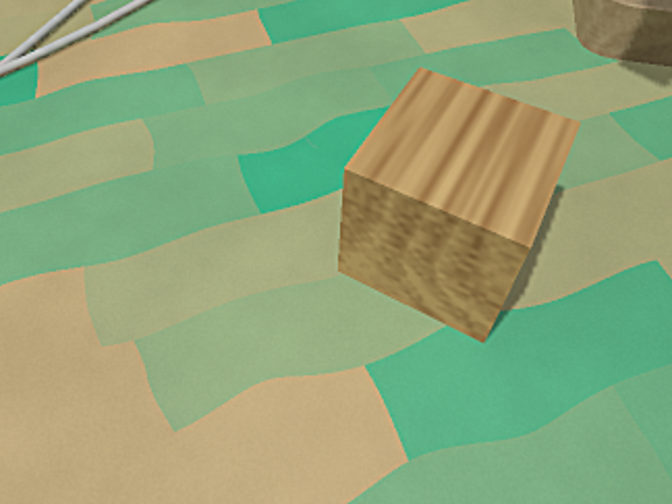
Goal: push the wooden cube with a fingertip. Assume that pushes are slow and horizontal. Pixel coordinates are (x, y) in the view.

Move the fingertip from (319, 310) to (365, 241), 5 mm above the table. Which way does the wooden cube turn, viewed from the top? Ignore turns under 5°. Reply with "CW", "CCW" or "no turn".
CW
